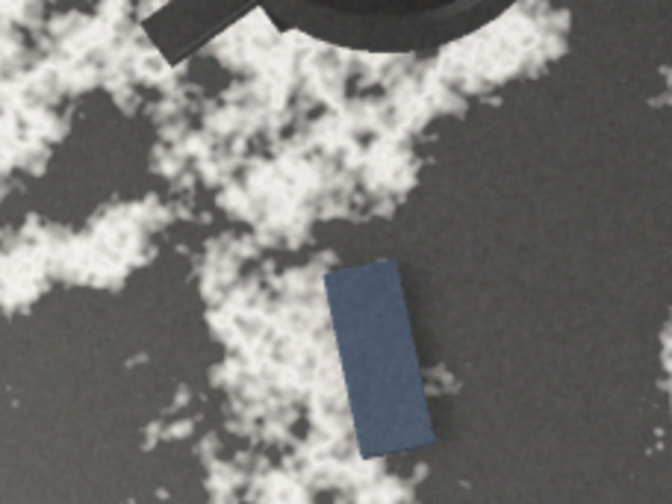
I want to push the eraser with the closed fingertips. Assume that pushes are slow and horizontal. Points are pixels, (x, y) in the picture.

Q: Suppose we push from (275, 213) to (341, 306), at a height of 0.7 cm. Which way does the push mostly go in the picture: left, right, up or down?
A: down

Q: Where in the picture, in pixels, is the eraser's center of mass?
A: (379, 359)

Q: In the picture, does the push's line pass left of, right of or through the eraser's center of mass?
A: Through it

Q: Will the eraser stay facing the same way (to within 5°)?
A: Yes
